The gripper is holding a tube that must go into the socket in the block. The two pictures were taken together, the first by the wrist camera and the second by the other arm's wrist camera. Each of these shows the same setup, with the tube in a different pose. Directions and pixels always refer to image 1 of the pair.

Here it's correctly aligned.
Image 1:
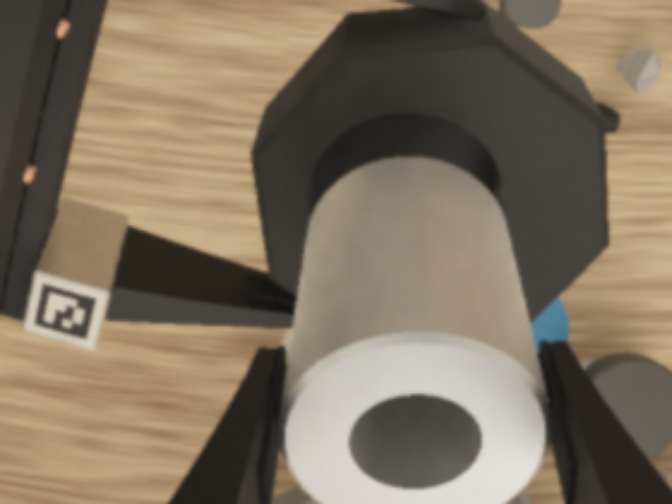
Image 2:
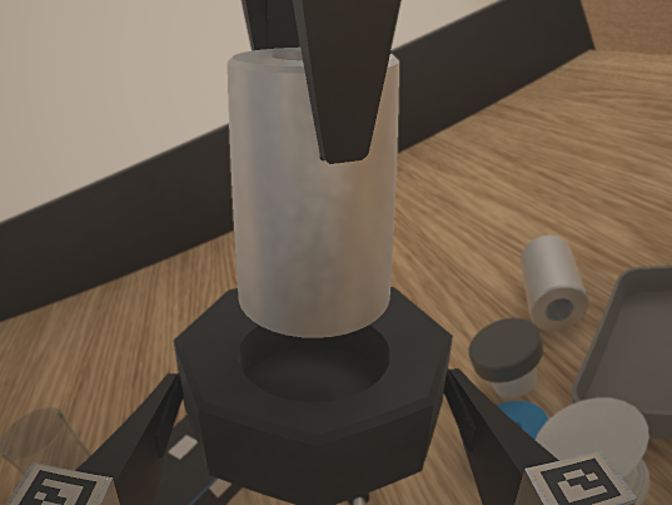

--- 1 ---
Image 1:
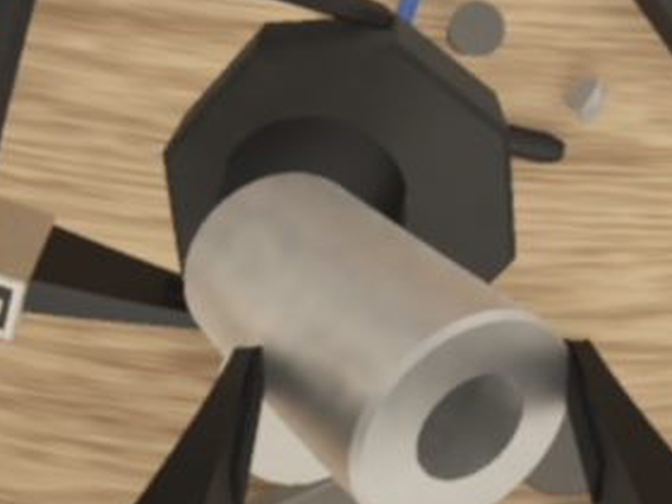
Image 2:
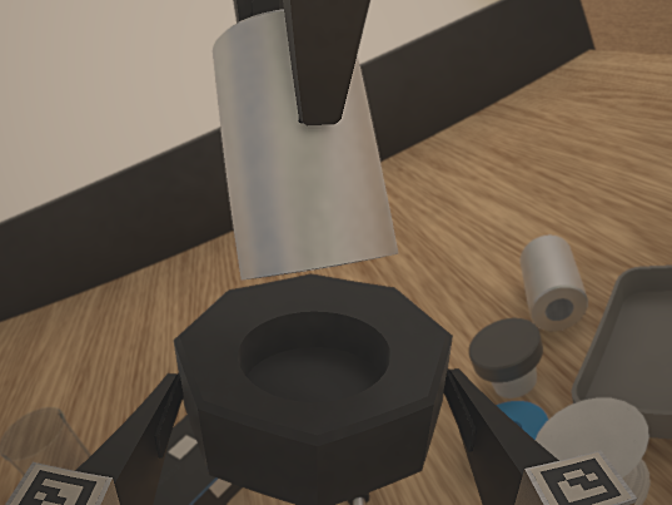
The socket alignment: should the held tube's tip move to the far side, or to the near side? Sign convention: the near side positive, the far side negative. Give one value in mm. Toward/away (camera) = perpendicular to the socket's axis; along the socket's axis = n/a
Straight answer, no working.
+0.9
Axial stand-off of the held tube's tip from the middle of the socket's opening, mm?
28.8 mm

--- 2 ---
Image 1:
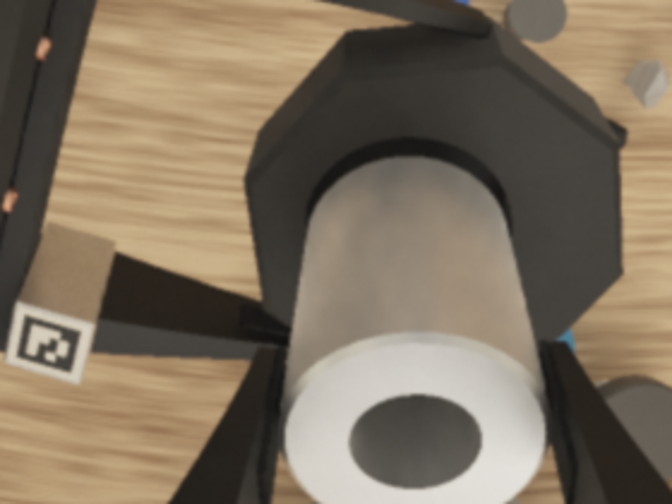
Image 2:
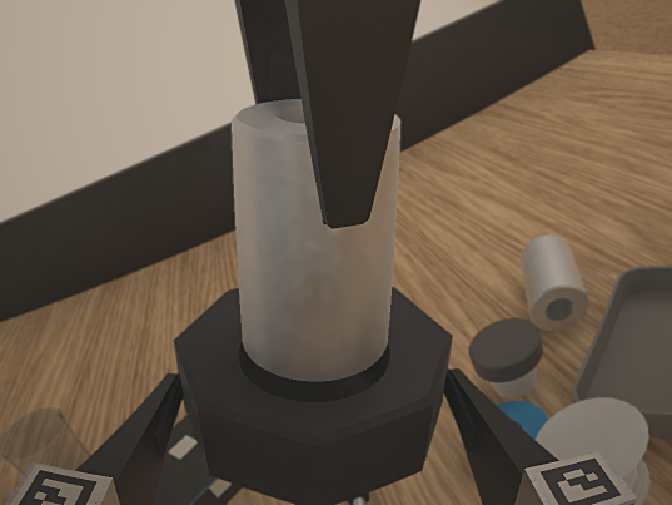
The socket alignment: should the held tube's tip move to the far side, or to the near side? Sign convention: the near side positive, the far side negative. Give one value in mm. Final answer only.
+0.1
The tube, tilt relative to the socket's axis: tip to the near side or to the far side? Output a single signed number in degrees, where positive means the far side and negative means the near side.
0
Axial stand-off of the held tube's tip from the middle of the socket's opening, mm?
6.0 mm
